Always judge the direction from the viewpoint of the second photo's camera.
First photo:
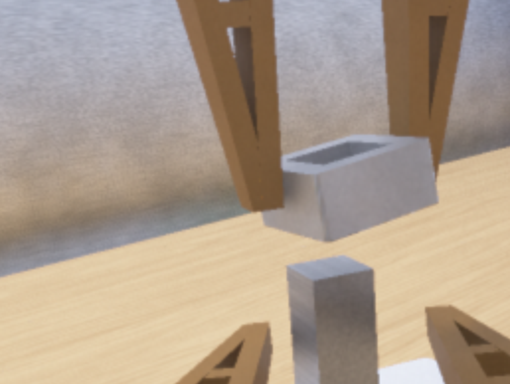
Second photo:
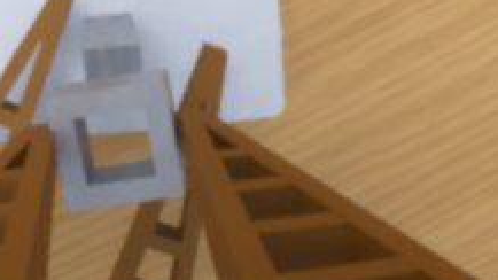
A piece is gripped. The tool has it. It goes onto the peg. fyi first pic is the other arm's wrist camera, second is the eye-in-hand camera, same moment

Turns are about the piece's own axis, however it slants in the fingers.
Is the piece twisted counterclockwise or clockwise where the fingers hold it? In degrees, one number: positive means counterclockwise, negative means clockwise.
5.6

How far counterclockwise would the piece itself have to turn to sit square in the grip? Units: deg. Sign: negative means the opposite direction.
-5.6
